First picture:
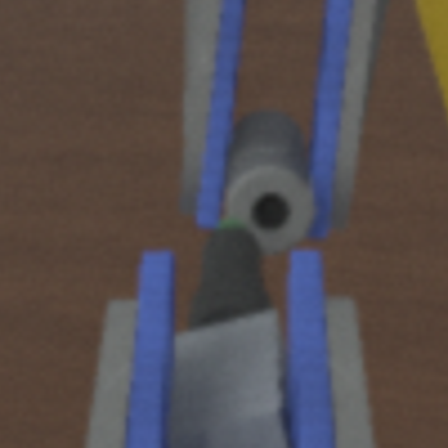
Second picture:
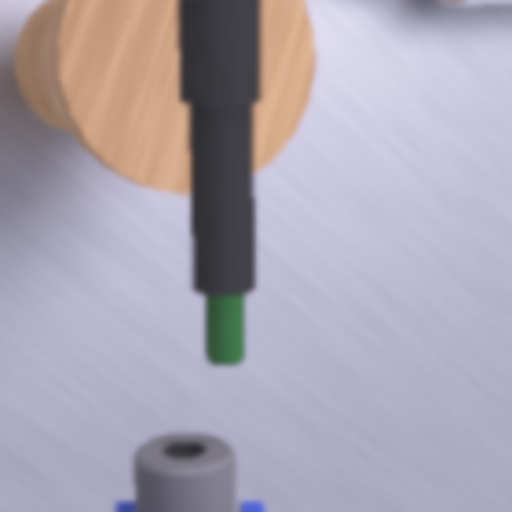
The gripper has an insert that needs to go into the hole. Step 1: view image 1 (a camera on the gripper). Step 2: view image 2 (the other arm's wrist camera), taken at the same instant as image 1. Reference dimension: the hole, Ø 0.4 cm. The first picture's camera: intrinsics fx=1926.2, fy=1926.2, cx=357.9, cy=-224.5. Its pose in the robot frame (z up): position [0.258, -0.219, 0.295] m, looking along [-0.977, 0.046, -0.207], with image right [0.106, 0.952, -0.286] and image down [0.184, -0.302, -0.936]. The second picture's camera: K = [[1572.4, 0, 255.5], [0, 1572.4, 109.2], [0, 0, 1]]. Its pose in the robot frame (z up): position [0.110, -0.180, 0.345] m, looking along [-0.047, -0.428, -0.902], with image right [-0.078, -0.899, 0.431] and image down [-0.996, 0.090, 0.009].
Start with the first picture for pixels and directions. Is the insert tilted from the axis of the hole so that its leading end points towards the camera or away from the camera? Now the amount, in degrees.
0°
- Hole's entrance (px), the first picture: (270, 211)
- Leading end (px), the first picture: (232, 235)
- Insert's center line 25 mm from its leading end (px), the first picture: (231, 318)
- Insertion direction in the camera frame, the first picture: [-0.06, -0.05, 1.00]
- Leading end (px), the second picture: (225, 360)
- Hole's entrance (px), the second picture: (184, 450)
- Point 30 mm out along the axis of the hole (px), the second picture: (176, 121)
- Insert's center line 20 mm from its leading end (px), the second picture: (221, 140)
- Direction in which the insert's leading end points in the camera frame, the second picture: [0.01, 0.98, 0.18]
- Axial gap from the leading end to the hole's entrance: 8.2 mm
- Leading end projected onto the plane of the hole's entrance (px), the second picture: (227, 447)
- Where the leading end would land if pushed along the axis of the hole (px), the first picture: (232, 212)

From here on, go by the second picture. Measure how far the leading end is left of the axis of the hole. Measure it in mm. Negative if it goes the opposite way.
-3.9

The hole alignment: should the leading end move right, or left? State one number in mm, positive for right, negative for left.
-3.9
